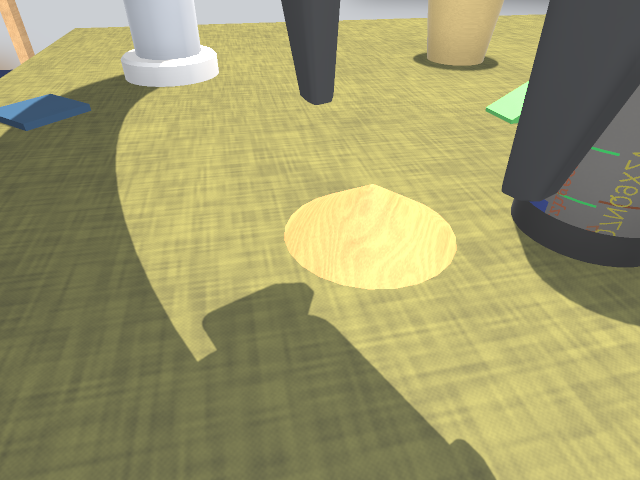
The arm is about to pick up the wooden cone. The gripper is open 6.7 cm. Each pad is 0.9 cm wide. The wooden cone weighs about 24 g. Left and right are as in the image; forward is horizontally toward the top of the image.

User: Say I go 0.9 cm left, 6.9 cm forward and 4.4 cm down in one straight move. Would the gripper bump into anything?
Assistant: No.
